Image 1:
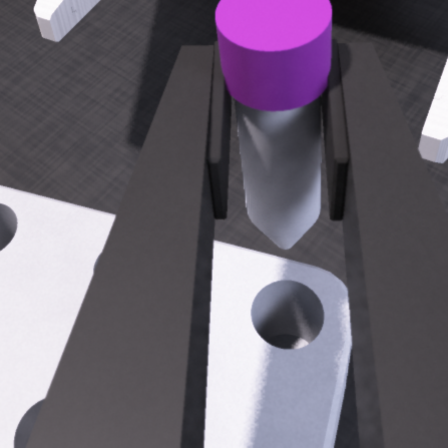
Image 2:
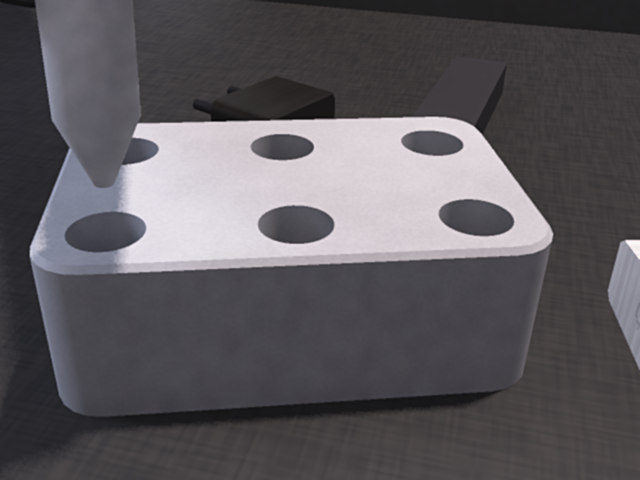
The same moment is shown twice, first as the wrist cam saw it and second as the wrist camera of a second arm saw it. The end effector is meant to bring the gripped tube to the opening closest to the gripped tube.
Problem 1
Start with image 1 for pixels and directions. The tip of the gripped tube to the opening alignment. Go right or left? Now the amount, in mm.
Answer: right, 0.4 mm

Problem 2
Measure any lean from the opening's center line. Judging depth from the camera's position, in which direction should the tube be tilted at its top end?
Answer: Toward the camera's position

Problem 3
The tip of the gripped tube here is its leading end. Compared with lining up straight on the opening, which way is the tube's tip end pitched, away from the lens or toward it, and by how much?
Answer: Toward the lens, 2°

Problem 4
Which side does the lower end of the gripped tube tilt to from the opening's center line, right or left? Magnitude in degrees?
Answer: right, 2 degrees

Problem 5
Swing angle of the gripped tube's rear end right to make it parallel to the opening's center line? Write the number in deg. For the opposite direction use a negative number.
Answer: 2

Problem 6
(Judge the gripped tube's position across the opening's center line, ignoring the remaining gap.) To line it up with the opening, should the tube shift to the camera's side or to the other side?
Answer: the camera's side

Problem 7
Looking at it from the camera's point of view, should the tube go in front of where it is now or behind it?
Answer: front
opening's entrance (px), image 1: [287, 313]
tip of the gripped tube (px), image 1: [285, 241]
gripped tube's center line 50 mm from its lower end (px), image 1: [276, 75]
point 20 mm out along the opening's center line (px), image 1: [287, 267]
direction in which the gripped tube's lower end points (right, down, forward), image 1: [0.12, 0.72, 0.68]
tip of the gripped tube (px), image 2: [104, 183]
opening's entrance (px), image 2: [106, 231]
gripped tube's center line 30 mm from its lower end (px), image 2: [86, 18]
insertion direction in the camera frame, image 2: [-0.02, 0.85, 0.52]
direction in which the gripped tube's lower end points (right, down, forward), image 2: [-0.06, 0.84, 0.54]
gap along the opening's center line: 15.1 mm
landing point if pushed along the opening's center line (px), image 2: [114, 252]
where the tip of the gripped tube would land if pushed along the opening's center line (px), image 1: [285, 276]

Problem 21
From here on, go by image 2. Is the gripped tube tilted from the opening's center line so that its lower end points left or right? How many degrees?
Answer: left, 2 degrees
